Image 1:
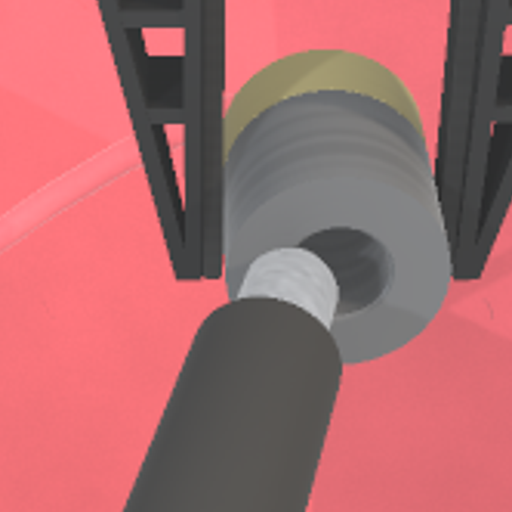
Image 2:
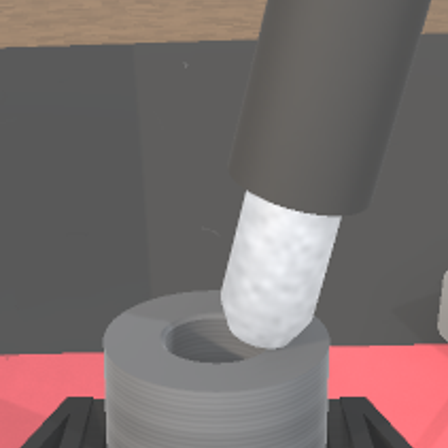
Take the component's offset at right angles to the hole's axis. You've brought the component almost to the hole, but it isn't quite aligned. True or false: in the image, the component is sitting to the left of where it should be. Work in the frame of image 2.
False
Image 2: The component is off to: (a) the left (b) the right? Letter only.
b
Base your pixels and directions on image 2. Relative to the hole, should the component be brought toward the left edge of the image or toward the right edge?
It should be brought toward the left edge.
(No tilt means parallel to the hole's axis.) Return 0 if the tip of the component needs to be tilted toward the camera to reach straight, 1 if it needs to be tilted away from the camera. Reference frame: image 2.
0
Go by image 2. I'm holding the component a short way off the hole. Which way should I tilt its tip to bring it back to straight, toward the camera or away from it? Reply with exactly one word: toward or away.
toward
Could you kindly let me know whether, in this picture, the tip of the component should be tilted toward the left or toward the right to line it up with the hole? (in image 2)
The tip should be tilted toward the right.
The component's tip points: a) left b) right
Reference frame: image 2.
a
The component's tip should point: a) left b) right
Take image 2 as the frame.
b
